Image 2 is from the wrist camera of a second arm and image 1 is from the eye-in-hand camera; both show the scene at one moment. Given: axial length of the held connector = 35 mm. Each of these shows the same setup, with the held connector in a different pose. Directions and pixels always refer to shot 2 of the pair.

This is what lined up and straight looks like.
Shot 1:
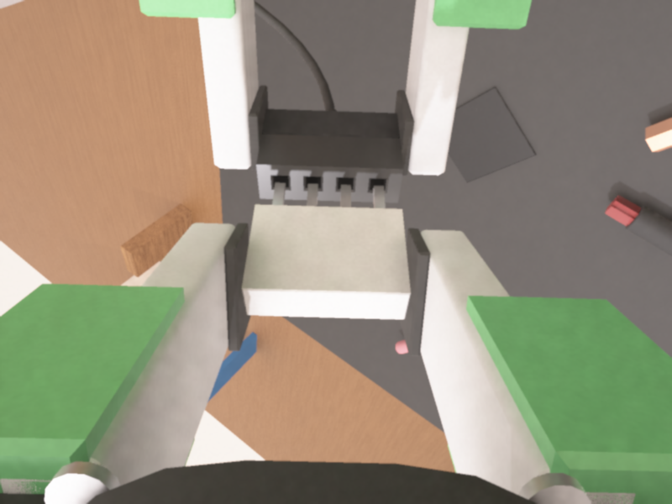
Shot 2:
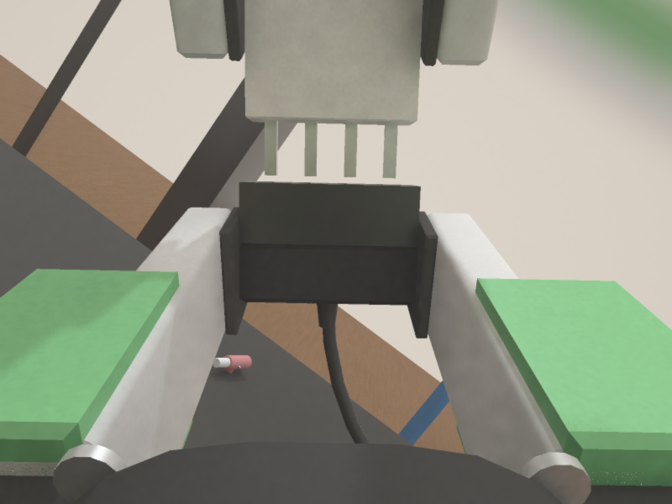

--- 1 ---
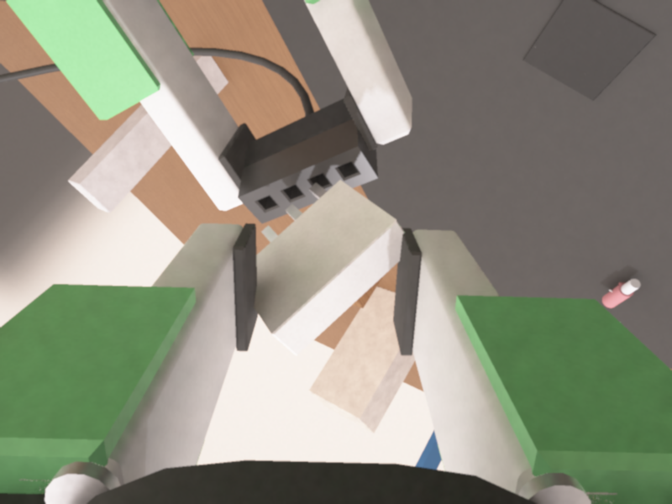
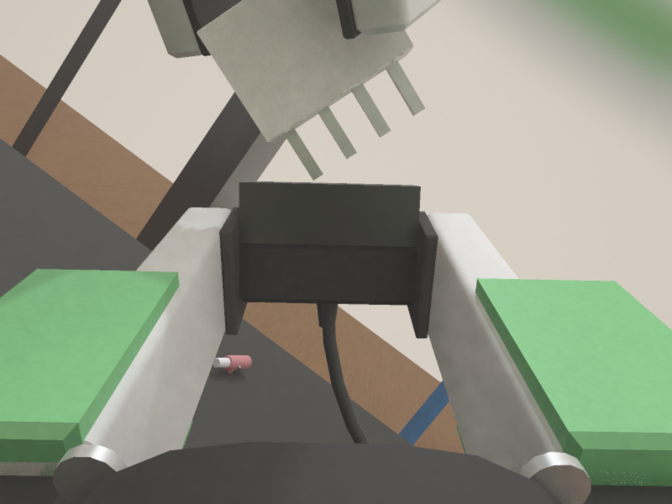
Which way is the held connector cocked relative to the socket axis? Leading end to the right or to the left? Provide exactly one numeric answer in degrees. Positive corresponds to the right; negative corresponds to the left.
+34
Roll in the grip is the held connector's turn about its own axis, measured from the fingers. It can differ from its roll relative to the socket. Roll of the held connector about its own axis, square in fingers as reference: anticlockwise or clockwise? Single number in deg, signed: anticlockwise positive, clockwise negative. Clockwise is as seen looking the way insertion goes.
+36
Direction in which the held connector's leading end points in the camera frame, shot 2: [0.54, 0.83, 0.16]

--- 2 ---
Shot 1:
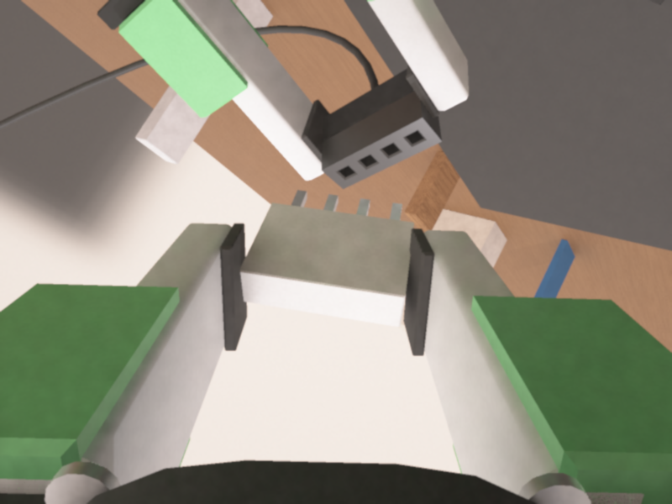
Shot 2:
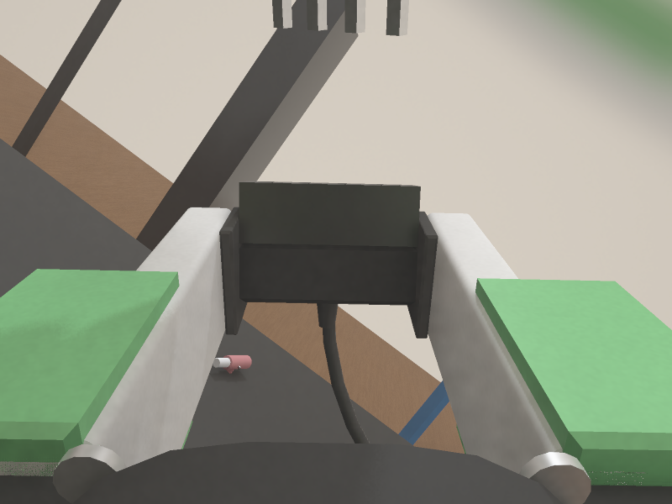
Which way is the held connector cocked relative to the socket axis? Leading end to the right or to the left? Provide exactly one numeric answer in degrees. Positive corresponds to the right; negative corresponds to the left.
+2
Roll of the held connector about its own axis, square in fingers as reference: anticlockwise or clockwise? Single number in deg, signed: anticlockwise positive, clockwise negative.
0
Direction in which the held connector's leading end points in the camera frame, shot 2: [0.01, 0.88, 0.47]

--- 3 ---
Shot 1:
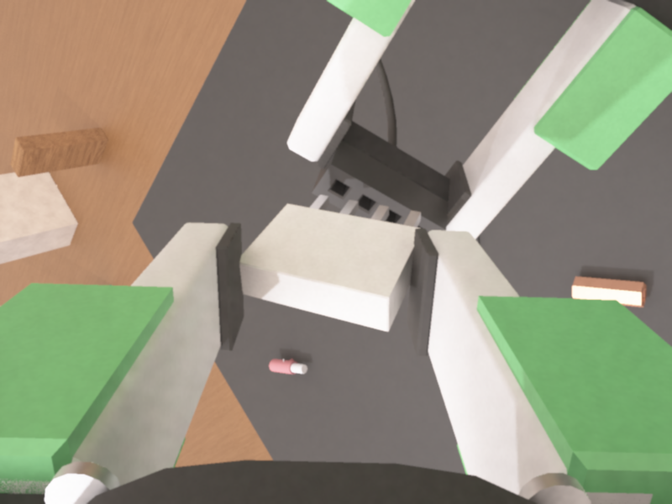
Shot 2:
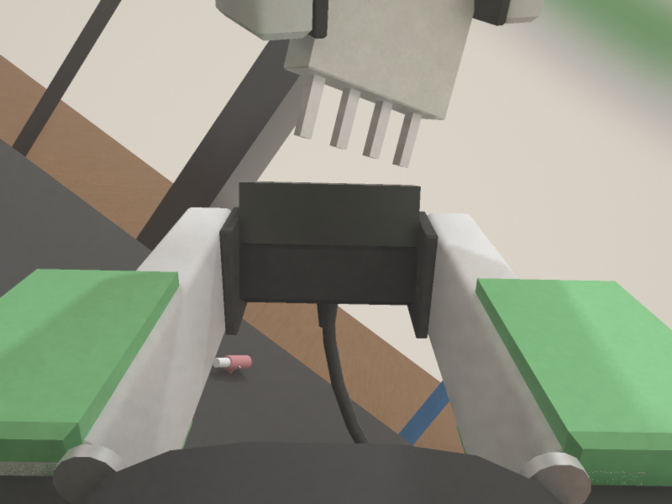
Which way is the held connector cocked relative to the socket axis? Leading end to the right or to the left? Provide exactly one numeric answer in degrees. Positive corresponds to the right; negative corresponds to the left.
-13
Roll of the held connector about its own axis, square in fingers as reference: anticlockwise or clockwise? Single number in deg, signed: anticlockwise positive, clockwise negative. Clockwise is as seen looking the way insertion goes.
+5
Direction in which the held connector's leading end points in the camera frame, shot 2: [-0.24, 0.96, 0.13]

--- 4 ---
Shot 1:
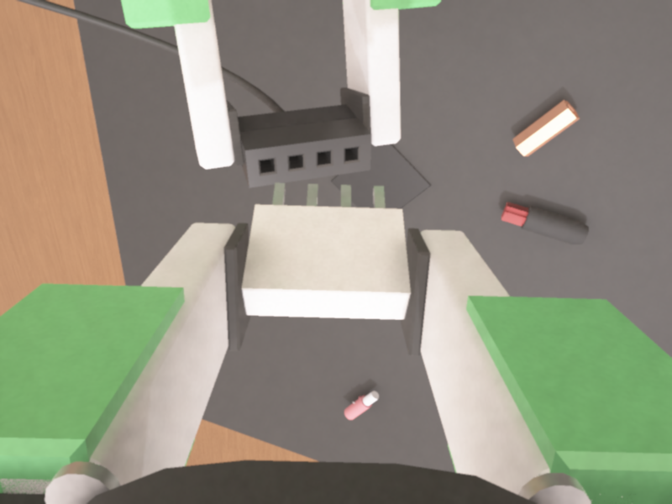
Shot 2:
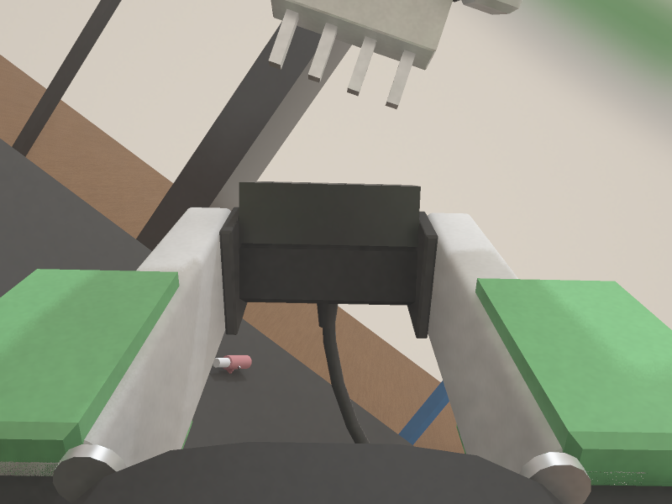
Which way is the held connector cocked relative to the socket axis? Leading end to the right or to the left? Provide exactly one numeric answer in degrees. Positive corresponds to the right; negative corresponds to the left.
-17
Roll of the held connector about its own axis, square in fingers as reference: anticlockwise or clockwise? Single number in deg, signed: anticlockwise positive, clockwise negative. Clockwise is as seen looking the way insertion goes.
0
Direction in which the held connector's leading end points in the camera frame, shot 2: [-0.32, 0.95, -0.07]

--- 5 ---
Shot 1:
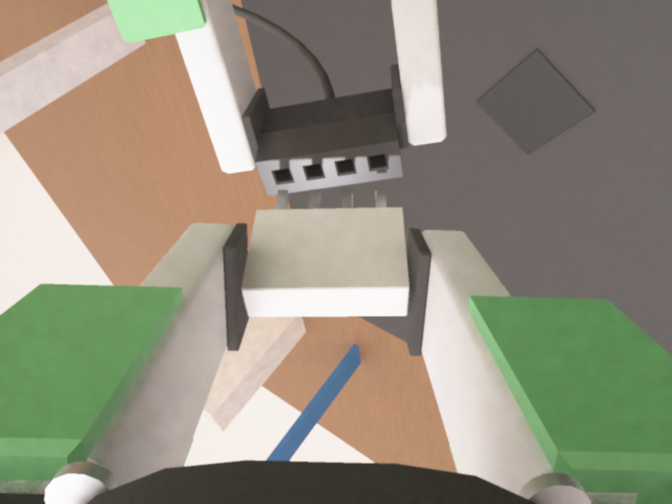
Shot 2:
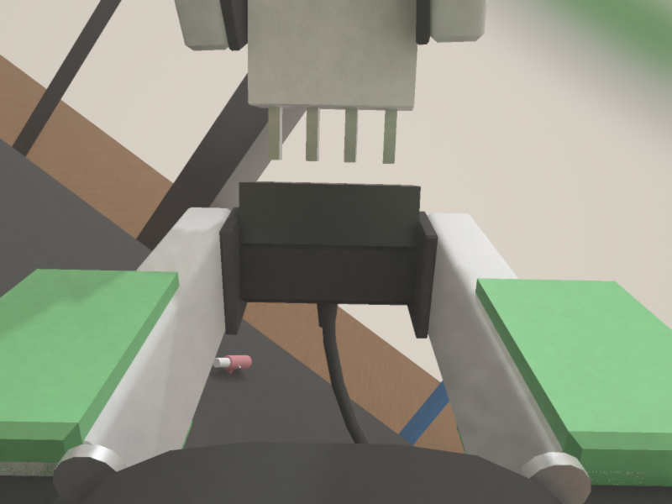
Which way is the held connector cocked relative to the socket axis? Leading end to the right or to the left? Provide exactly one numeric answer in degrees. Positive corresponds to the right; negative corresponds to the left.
0
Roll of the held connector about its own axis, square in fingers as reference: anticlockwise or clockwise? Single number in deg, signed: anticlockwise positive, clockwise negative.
+5
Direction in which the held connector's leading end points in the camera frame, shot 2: [-0.03, 0.98, 0.20]
